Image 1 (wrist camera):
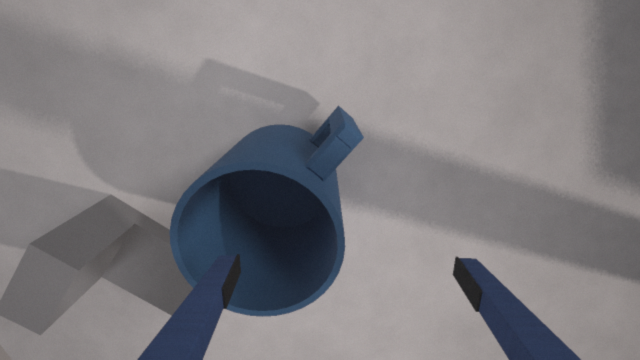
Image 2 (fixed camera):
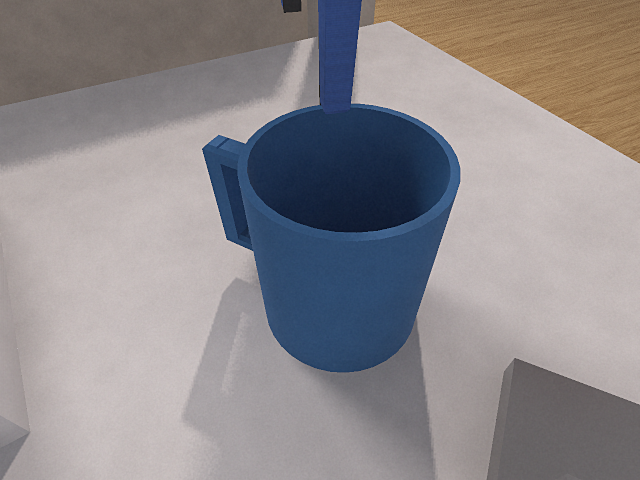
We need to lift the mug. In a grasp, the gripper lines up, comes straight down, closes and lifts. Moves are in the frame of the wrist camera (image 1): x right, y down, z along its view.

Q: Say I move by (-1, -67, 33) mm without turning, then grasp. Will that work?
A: No.
